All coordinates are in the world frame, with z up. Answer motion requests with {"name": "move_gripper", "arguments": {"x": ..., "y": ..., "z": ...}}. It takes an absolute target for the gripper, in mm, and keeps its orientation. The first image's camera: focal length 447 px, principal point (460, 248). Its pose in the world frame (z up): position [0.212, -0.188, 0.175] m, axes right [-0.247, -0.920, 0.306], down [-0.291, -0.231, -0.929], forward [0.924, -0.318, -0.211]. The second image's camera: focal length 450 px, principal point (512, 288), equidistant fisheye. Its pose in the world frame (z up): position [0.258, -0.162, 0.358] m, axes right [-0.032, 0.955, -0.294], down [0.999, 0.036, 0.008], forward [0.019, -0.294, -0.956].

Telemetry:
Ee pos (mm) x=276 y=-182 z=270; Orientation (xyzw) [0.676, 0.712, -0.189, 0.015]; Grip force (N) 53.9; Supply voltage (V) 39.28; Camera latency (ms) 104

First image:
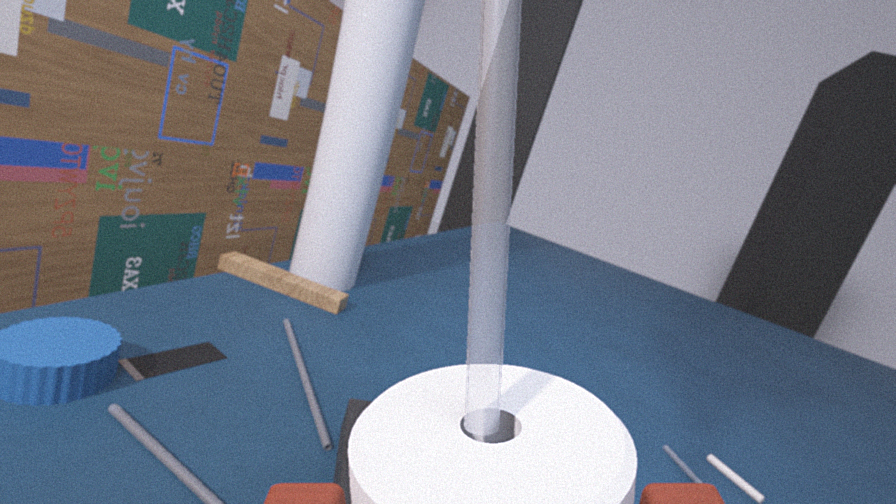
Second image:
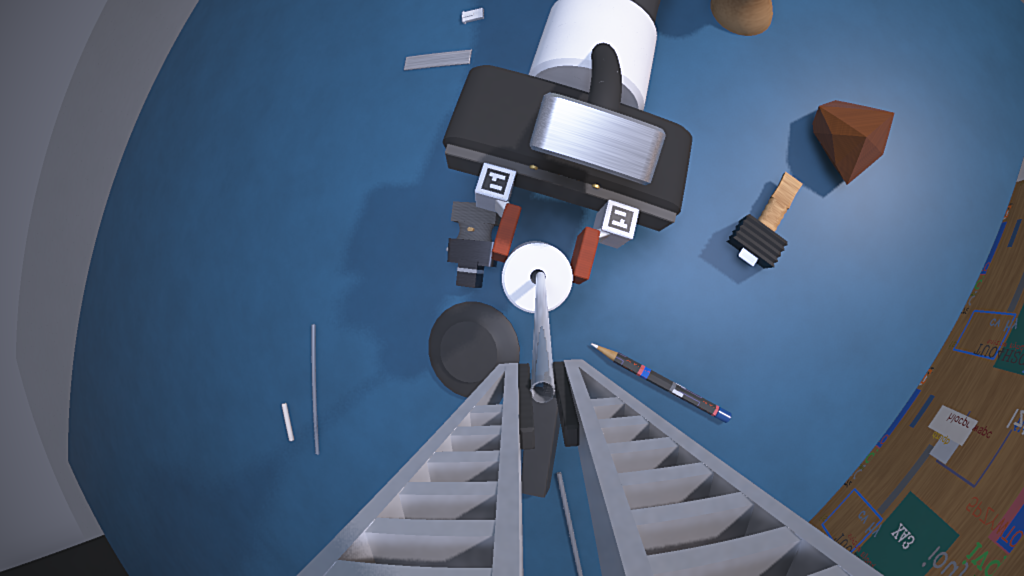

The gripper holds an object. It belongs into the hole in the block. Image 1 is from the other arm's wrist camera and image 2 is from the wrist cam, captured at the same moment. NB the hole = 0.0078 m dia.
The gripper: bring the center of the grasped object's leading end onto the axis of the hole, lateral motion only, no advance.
{"name": "move_gripper", "arguments": {"x": 276, "y": -183, "z": 270}}
